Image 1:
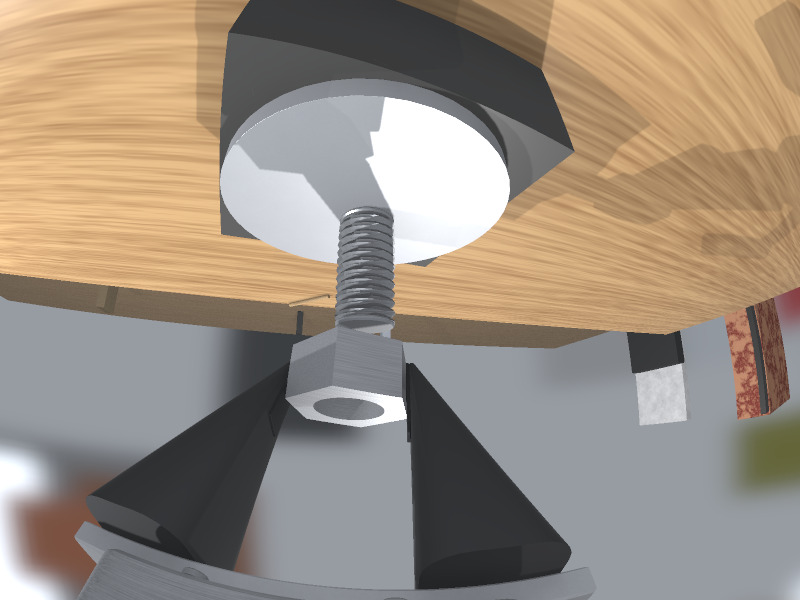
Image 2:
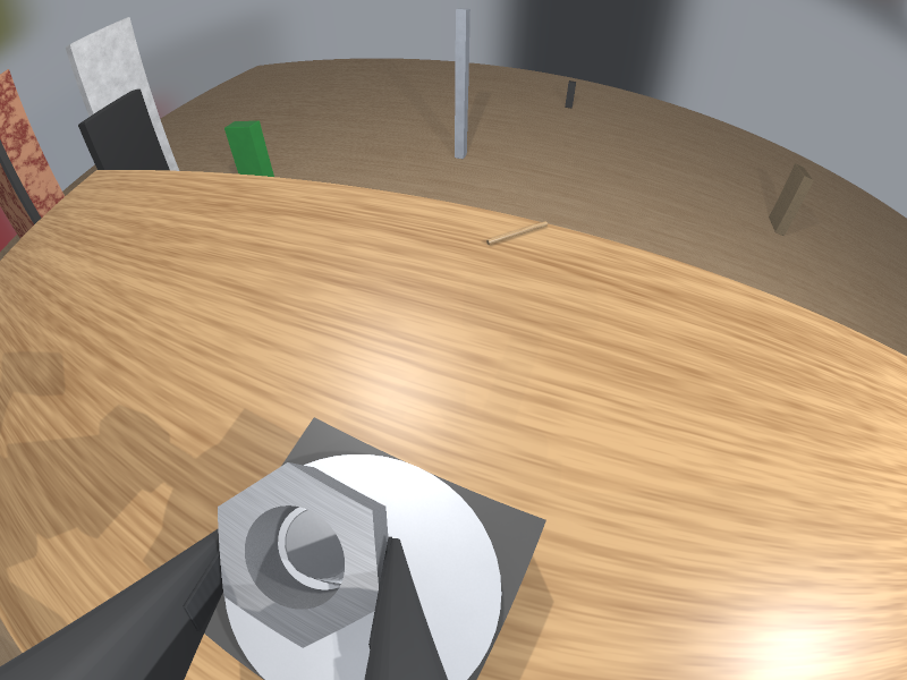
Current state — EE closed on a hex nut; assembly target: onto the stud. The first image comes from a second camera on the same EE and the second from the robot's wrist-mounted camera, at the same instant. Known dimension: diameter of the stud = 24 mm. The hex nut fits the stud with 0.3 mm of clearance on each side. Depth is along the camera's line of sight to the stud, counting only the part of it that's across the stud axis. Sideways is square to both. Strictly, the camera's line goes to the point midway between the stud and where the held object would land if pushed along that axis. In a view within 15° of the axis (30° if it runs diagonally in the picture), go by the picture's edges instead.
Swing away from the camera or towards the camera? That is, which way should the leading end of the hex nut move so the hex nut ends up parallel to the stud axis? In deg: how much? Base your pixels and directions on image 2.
towards, 8°
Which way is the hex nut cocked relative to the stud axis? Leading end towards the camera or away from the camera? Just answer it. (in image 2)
away
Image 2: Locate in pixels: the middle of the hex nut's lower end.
(319, 547)
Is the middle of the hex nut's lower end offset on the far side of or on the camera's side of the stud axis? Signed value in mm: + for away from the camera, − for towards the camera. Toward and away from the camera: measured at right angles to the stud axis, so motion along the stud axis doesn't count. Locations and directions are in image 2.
-5.1
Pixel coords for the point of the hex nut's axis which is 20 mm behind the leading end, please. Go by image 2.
(293, 558)
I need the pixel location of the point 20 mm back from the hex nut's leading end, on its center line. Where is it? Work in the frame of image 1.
(348, 408)
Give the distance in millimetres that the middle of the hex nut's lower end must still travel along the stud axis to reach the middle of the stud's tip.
12.2 mm
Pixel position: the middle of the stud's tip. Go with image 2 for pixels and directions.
(319, 541)
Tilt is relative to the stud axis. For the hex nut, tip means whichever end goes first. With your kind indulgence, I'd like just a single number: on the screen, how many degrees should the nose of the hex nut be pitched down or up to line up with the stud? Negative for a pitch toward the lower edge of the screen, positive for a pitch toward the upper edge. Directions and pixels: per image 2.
-16°
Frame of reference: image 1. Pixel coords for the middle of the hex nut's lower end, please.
(352, 357)
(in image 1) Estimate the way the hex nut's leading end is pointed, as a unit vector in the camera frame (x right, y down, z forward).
[0.00, -0.81, 0.58]
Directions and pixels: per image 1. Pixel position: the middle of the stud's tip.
(364, 327)
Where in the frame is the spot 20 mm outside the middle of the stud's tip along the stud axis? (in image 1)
(364, 379)
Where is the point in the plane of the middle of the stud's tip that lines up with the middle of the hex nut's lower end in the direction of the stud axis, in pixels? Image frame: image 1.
(352, 325)
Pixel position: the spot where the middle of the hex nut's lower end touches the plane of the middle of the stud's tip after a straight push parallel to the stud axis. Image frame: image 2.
(331, 553)
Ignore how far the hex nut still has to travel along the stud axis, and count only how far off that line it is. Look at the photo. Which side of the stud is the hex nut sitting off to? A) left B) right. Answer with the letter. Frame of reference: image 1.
A
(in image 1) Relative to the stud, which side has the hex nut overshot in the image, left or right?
Left
